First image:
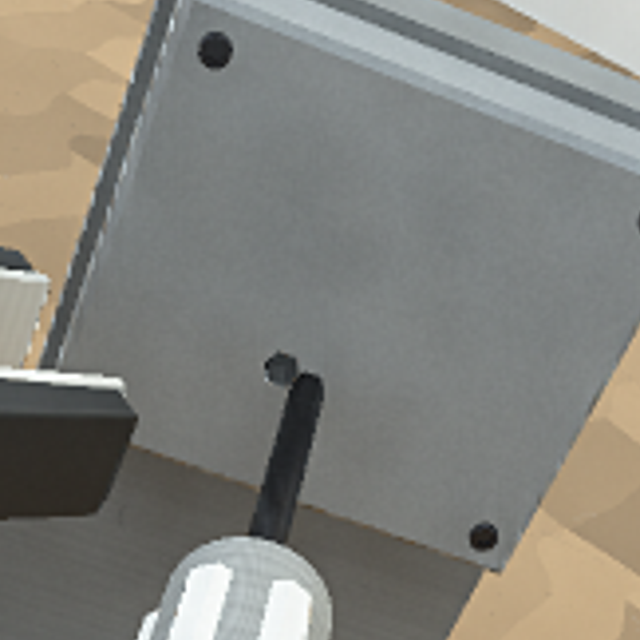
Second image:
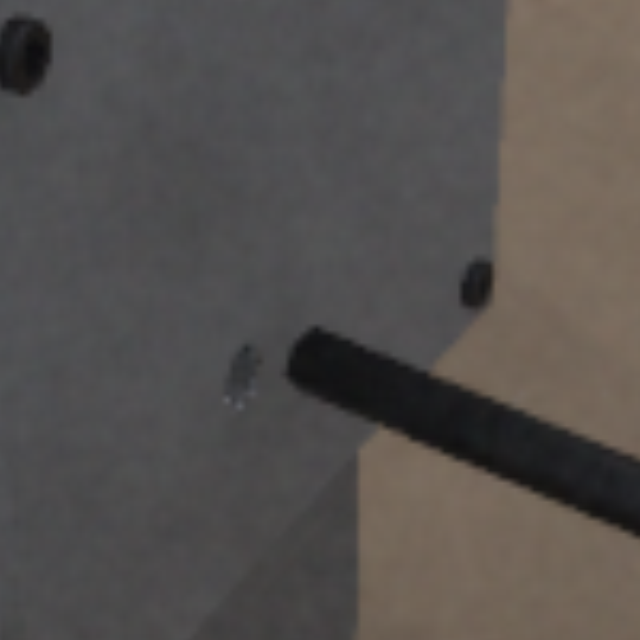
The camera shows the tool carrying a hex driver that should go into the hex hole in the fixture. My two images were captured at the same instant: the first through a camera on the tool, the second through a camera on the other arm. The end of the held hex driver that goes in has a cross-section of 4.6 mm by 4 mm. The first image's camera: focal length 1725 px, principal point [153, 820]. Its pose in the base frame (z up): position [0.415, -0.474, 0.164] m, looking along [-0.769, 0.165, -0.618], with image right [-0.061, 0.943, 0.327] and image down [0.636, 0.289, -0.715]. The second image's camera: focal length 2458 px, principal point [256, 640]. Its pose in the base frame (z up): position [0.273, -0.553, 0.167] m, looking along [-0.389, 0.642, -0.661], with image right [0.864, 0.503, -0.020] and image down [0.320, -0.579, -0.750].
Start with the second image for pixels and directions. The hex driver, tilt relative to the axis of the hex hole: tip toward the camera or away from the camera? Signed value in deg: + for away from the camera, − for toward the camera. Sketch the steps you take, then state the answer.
If it were straight, the hex driver would be seen about 66° from end-on
It's seen about 61° from end-on
Its tail end leans 66 - 61 = 5° toward the camera, so its tip points away from the camera
Answer: 5

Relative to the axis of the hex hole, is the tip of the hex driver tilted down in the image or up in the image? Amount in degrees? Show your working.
Tip at [302, 356]
20 mm back along its center line: [553, 462]
If it were straight, that would be at [572, 441]
The difference has a component of 25.5 px down in the image
At about 15.68 px/mm, that's 25.5 / 15.68 = 1.6 mm
Its tail end leans asin(1.6 / 20) = 5° that way, so its tip points up in the image
Answer: Up, 5°

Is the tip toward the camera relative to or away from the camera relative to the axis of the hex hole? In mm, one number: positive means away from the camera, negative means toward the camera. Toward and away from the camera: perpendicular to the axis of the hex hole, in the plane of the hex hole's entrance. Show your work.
The second image: tip at [302, 356], hex hole at [243, 375]
The first image: tip at [308, 386], hex hole at [281, 370]
Let g be the gap along the axis, d the offset away from the second image's camera, and s the offset downward in the second image
s ≈ -2.4 mm
In the second image it looks 3.4 mm out along the axis: 0.9 g + 0.43 d = 3.4
In the first image it looks 2.2 mm out along the axis: 0.42 g + 0.79 d + 0.45 s = 2.2
Solving: g = 2.4 mm, d = 2.9 mm
Answer: 2.9

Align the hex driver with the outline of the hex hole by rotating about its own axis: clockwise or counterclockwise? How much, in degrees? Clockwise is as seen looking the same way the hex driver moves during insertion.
Can't tell exactly from this view: somewhere between 18° clockwise and 11° counterclockwise. A closer look or another angle would help.
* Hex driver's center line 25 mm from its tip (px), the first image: [285, 471]
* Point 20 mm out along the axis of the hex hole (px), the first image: [281, 441]
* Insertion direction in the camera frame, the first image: [0.06, -0.64, 0.77]
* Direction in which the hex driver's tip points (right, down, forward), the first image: [0.18, -0.60, 0.78]
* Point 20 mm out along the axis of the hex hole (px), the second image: [512, 462]
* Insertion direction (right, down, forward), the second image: [-0.86, -0.32, 0.39]
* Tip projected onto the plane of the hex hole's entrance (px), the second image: [270, 346]
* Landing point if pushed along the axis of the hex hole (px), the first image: [308, 378]
